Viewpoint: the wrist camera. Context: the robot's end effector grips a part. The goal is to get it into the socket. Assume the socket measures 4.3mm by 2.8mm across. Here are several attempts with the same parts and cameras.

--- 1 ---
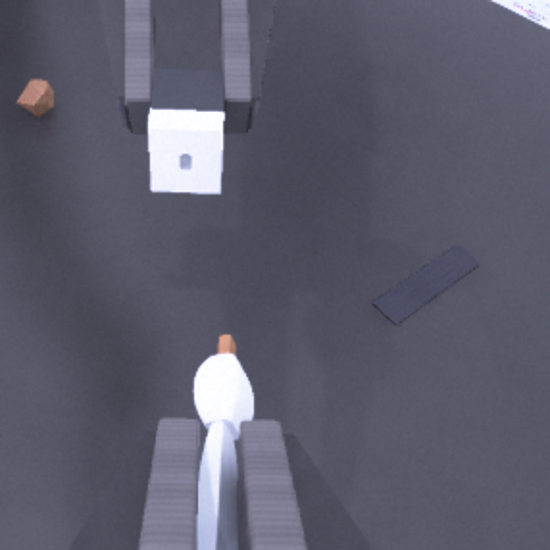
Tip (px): [227, 341]
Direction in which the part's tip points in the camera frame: [0.03, -0.78, 0.63]

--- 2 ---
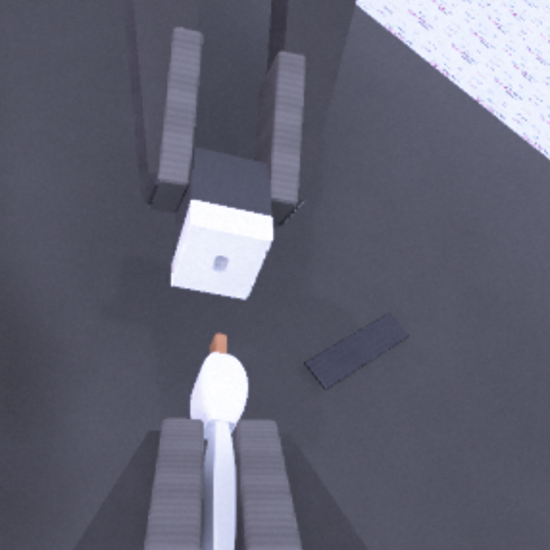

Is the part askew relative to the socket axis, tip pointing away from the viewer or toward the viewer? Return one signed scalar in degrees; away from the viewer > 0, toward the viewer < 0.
-0.2
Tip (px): [219, 340]
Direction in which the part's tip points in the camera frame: [-0.01, -0.78, 0.63]
